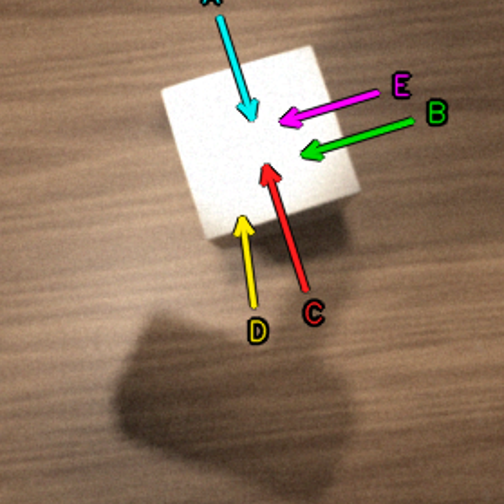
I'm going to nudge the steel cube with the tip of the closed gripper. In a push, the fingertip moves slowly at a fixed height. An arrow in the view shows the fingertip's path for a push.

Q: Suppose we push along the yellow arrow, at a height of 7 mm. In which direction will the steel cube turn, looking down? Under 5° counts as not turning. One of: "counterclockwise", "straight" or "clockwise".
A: clockwise
